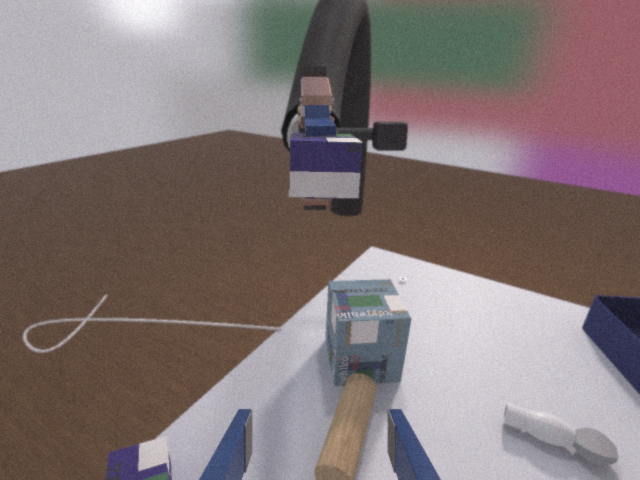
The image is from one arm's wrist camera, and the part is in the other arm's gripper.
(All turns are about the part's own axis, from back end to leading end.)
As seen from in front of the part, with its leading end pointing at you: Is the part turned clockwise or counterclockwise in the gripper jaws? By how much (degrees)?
2° clockwise

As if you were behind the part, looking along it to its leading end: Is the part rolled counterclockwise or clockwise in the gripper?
counterclockwise
